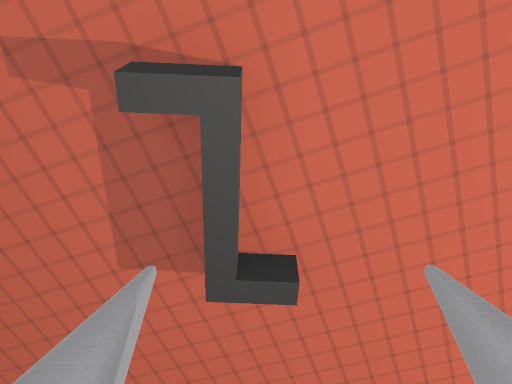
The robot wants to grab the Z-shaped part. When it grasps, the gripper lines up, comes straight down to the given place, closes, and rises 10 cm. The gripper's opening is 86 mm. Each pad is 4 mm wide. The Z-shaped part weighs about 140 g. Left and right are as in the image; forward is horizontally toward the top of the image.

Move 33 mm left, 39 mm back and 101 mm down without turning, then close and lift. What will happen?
The fingers miss it, and close on air.

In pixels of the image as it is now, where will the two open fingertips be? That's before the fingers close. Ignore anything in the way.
[150, 210] and [292, 209]

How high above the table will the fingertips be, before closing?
35 mm

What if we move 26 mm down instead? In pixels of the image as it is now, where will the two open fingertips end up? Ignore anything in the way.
[173, 224] and [398, 223]

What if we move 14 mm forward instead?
[150, 233] and [434, 232]

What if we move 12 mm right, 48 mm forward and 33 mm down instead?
[198, 95] and [454, 92]

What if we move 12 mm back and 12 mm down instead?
[168, 274] and [404, 273]

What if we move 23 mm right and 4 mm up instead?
[225, 278] and [503, 278]

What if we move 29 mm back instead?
[166, 333] and [407, 333]
